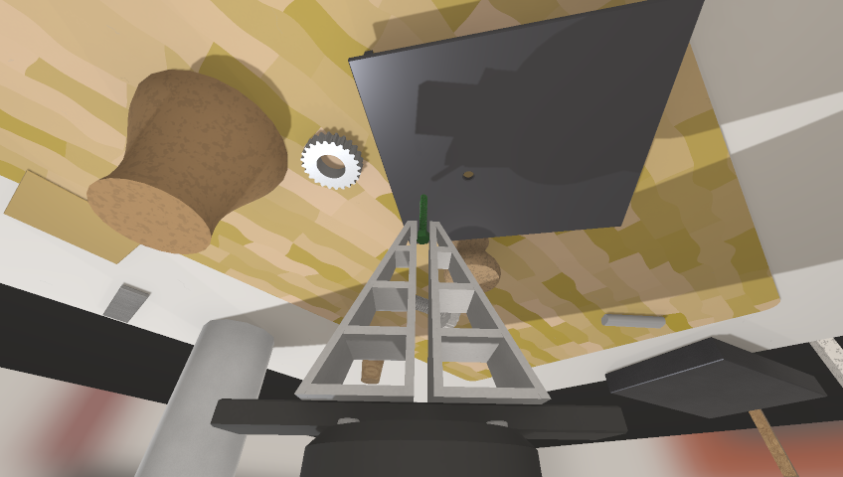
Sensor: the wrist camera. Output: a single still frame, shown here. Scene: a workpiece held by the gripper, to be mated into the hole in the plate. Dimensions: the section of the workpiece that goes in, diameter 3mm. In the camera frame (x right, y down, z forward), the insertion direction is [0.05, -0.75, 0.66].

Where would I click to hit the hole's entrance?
(468, 176)
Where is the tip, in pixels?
(423, 196)
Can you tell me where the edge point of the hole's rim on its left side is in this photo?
(463, 176)
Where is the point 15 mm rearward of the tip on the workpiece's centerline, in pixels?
(423, 219)
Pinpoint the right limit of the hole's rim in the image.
(474, 176)
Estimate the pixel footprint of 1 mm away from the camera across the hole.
1.9
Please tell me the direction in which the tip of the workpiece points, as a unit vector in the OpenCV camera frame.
[0.02, -0.69, 0.73]
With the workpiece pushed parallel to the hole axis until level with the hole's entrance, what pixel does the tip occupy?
(424, 183)
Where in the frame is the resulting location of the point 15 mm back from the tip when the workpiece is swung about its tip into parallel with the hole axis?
(422, 222)
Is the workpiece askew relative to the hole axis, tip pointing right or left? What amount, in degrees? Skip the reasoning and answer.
2° left
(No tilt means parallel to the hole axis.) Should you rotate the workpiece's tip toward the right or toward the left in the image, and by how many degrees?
Toward the right, 2°
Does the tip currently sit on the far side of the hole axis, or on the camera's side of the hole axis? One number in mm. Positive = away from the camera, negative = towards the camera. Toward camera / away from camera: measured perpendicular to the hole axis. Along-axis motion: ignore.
4
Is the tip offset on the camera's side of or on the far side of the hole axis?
Far side
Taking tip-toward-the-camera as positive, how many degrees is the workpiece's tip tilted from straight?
-6 degrees
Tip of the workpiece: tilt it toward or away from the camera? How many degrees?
Toward, 6°
